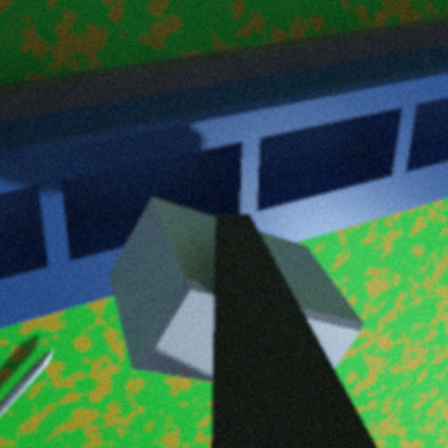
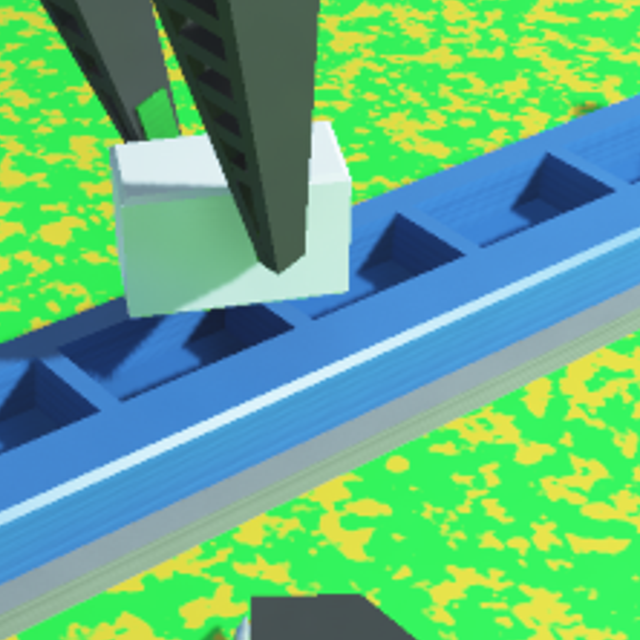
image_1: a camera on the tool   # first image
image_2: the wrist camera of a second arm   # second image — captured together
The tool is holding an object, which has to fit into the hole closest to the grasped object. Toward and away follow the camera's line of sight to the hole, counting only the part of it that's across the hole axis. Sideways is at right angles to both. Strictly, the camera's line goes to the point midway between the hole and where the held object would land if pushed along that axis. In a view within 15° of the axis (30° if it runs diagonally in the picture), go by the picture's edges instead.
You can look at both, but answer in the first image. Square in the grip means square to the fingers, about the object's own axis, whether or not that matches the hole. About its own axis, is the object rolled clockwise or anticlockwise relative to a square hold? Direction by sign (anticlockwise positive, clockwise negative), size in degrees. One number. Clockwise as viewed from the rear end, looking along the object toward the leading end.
-30

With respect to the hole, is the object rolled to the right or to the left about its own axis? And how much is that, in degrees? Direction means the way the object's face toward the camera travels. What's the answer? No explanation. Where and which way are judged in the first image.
30° right

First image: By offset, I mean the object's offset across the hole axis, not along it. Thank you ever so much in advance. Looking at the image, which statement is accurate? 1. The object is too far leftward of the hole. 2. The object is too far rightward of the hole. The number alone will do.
2

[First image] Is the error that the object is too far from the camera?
Yes

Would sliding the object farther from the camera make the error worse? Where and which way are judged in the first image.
Yes

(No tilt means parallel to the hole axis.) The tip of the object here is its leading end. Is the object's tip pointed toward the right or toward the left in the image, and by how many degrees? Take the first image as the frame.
Toward the right, 5°

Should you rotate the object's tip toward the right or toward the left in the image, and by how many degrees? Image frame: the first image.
Toward the left, 5°
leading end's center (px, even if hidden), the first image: (211, 256)
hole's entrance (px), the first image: (158, 199)
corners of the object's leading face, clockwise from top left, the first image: (153, 200), (298, 245), (261, 303), (115, 267)
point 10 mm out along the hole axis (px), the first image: (176, 228)
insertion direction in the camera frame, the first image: [-0.39, -0.36, 0.85]
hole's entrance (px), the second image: (177, 338)
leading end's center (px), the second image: (231, 278)
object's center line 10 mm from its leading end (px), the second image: (229, 226)
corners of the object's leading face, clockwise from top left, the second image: (124, 264), (322, 240), (340, 293), (135, 318)
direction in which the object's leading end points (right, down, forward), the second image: [0.04, 0.71, 0.71]
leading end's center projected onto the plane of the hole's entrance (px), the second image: (226, 343)
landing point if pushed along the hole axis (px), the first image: (185, 218)
